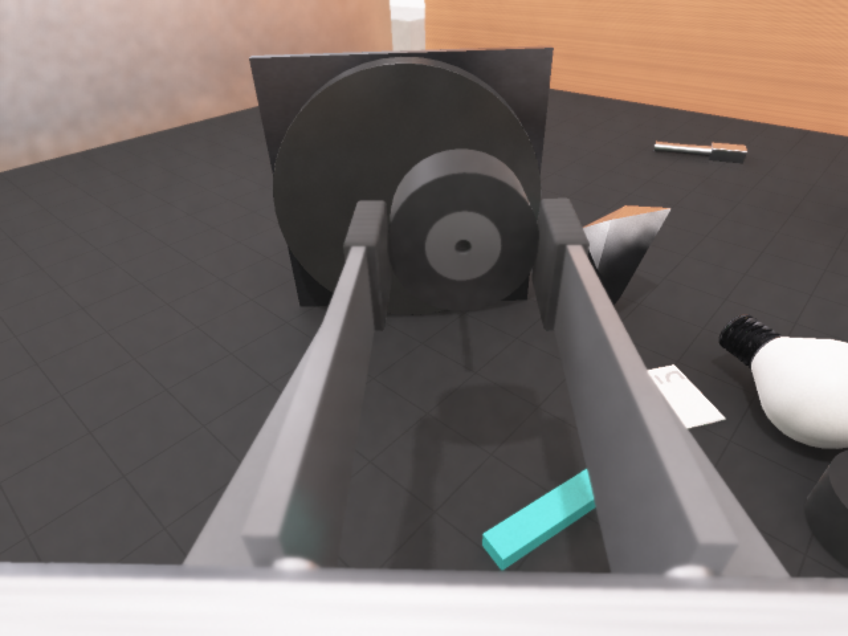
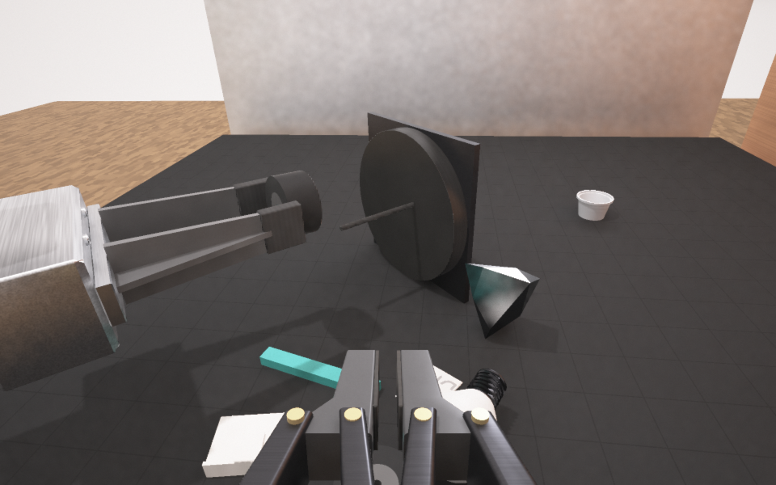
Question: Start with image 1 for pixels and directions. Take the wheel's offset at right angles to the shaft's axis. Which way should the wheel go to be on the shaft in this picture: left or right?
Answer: left

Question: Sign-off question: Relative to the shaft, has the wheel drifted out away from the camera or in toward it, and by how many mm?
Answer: In toward the camera, 24.9 mm

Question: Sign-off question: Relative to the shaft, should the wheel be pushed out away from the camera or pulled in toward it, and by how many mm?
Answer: Out away from the camera, 24.9 mm

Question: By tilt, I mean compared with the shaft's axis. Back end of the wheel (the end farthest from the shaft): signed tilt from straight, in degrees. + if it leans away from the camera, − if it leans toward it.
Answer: -2.7°

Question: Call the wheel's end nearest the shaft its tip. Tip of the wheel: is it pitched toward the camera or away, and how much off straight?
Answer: Away, 2.7°
